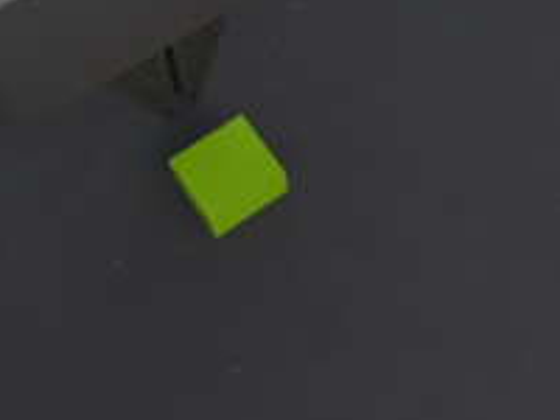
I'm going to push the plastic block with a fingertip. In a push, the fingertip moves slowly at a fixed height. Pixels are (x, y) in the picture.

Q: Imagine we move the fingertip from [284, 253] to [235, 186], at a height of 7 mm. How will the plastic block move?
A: It slides along with almost no turn.
